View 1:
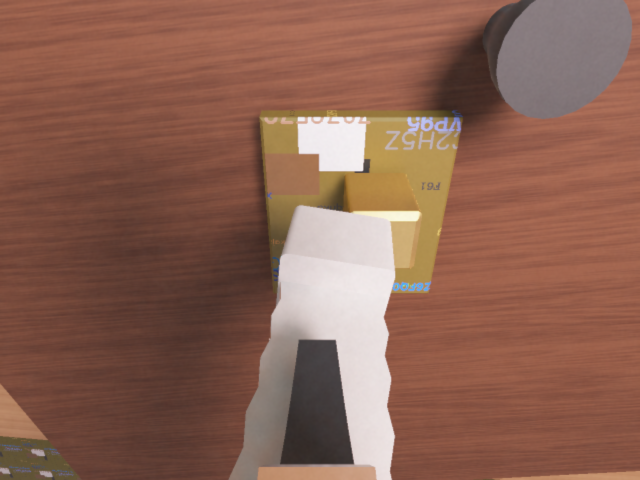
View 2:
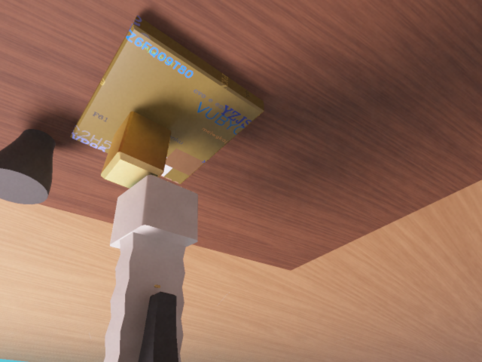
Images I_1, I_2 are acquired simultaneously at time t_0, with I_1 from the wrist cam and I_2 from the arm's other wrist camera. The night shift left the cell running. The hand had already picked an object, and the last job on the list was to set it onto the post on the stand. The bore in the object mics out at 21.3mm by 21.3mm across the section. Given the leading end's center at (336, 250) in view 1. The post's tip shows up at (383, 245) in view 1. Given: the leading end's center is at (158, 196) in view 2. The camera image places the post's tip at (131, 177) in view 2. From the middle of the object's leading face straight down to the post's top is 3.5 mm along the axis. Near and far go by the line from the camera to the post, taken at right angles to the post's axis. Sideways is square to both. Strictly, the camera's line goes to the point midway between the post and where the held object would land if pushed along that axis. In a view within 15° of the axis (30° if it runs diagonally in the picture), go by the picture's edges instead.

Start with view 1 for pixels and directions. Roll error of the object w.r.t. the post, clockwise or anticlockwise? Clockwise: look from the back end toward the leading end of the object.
clockwise
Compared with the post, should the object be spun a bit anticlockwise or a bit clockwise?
anticlockwise
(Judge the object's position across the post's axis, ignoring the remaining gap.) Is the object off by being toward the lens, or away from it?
Toward the lens, 3.2 mm.
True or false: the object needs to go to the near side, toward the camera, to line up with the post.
False
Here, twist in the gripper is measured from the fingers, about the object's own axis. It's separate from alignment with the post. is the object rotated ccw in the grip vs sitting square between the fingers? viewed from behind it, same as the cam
no
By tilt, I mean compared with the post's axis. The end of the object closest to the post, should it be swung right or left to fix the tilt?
It should be swung left.
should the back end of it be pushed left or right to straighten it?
right
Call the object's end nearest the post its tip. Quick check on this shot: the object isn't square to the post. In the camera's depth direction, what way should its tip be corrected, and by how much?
Toward the camera, 2°
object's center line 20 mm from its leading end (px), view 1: (331, 297)
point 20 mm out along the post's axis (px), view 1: (393, 291)
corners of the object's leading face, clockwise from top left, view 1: (295, 203), (391, 218), (373, 291), (287, 278)
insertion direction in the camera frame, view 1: [0.00, -0.55, 0.83]
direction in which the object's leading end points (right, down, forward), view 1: [0.10, -0.54, 0.84]
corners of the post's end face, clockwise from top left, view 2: (119, 158), (159, 175), (141, 193), (103, 178)
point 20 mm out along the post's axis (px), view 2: (120, 217)
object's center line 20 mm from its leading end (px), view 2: (154, 237)
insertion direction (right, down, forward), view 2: [0.00, -0.79, 0.62]
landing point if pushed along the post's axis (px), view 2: (159, 189)
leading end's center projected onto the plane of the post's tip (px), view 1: (335, 243)
